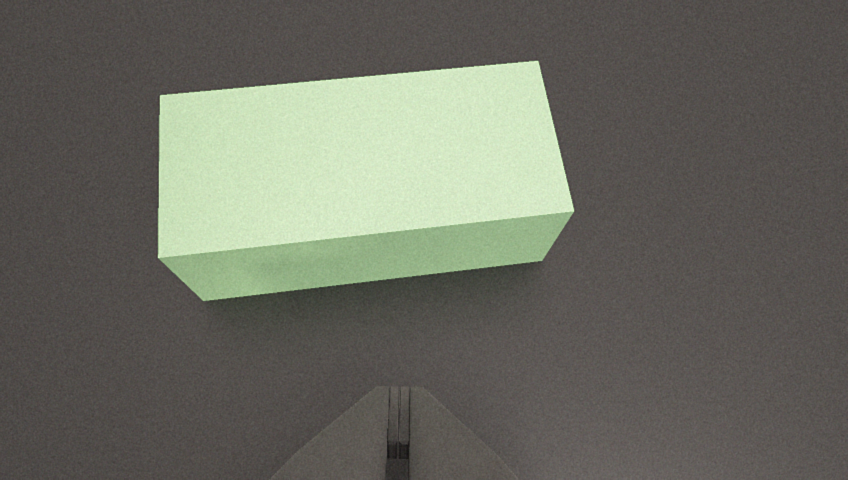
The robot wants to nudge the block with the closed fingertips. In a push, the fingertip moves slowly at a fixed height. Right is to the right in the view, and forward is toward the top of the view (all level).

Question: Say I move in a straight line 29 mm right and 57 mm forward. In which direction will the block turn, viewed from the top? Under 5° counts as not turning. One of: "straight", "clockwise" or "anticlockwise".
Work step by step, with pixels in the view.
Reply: The push goes from [399, 393] to [522, 155].
In the view, it goes mostly up.
The center of mass is at [365, 184]. Projected to the push's height, it's at [363, 164].
The push's line passes right of the center of mass.
Pushing up, right of the center of mass, turns it counterclockwise.
Answer: anticlockwise

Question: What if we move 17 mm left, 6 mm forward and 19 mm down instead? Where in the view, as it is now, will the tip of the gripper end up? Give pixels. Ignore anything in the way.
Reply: [327, 378]

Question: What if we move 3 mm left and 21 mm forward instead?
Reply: [385, 295]

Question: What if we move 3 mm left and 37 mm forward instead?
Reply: [390, 230]
